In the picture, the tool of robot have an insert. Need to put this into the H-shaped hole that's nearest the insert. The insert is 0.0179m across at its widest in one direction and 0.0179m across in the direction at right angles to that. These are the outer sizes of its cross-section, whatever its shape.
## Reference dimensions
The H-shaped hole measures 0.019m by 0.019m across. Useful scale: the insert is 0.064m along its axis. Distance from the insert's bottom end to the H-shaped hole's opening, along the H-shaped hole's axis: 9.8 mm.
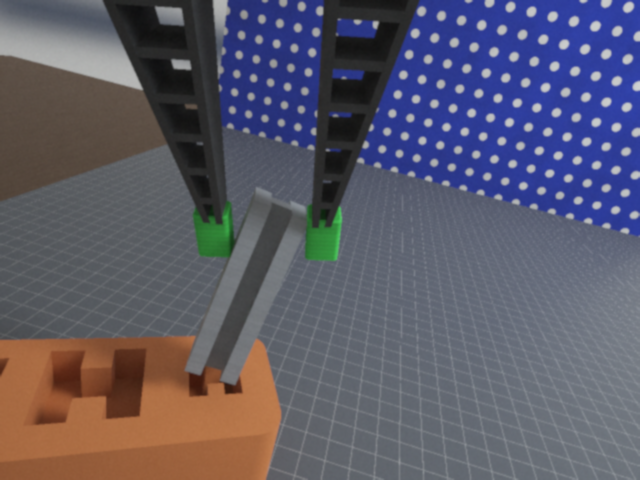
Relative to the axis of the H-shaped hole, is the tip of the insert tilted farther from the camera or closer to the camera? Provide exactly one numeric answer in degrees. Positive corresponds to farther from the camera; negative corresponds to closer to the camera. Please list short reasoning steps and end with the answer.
If it were straight, the insert would be seen about 47° from end-on
It's seen about 54° from end-on
Its top leans 54 - 47 = 7° farther from the camera, so its tip points closer to the camera
Answer: -7
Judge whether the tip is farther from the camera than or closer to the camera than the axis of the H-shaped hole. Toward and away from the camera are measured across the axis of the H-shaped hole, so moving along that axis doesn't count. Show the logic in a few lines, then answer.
Tip at (213, 361), H-shaped hole at (214, 375)
Gap along the axis ≈ 9.8 mm
Pushed straight in, it lands at (210, 381)
Its miss has a component of 6.7 px closer to the camera
Scale that way ≈ 2.01 px/mm
Offset = 6.7 / 2.01 = 3.3 mm
Answer: Closer
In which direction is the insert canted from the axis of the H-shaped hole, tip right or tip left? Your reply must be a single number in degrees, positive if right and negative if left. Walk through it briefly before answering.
Tip at (213, 361)
50 mm back along its center line: (265, 241)
If it were straight, that would be at (230, 240)
The difference has a component of 35.1 px right
At about 3.16 px/mm, that's 35.1 / 3.16 = 11.1 mm
Its top leans asin(11.1 / 50) = 13° that way, so its tip points left
Answer: -13
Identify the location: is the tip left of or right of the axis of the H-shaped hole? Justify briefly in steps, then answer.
Tip at (213, 361), H-shaped hole at (214, 375)
Gap along the axis ≈ 9.8 mm
Pushed straight in, it lands at (210, 381)
Its miss has a component of 3.1 px left
Scale that way ≈ 2.72 px/mm
Offset = 3.1 / 2.72 = 1.1 mm
Answer: Left
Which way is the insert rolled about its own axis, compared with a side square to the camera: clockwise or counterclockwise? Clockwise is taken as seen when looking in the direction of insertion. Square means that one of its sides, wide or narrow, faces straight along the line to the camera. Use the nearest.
Counterclockwise
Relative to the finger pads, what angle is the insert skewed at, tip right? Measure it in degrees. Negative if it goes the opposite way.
-21
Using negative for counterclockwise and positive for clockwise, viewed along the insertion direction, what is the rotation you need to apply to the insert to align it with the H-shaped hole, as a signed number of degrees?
-13°
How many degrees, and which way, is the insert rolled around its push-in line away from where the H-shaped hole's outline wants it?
13° clockwise.
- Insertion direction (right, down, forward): [-0.21, 0.88, 0.42]
